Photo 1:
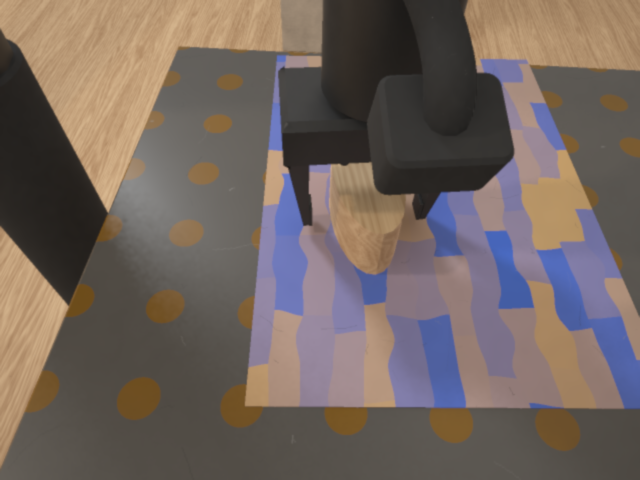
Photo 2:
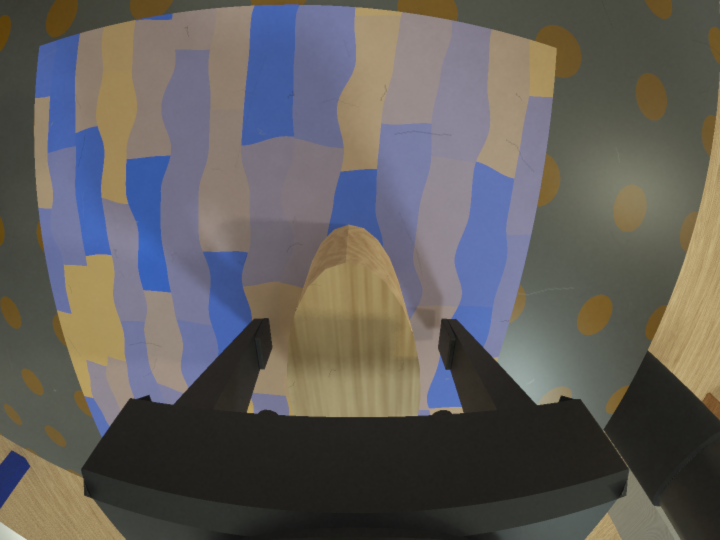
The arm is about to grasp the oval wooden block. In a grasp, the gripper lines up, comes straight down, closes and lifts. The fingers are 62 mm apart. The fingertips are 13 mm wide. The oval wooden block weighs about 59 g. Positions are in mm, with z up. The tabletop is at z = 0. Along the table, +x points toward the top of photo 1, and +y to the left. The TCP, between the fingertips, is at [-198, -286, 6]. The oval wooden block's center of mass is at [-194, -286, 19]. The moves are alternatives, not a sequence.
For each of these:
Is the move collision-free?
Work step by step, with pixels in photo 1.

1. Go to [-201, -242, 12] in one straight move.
Path of the gripper's tip: [363, 214] to [288, 210]
Height above the table: 6 mm to 12 mm
After 13 mm, a finger hits the oval wooden block at [395, 189].
Answer: No.

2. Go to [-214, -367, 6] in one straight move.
Path of the gripper's tip: [363, 214] to [503, 238]
Height above the table: 6 mm to 6 mm
After 13 mm, a finger hits the oval wooden block at [331, 213].
Answer: No.

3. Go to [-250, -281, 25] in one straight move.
Path of the gripper's tip: [363, 214] to [361, 270]
Height above the table: 6 mm to 25 mm
Nothing is in the way.
Answer: Yes.
